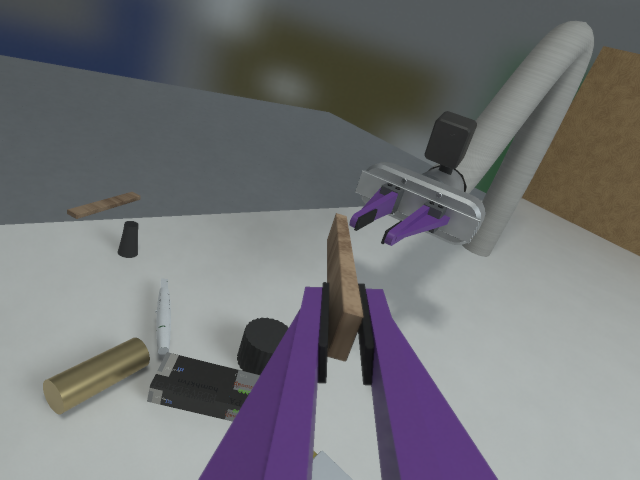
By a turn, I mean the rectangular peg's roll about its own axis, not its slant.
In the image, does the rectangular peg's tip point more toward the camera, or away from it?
Away
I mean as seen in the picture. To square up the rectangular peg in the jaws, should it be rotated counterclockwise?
Yes
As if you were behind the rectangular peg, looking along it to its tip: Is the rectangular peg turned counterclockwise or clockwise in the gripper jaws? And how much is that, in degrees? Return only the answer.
Clockwise, 16°
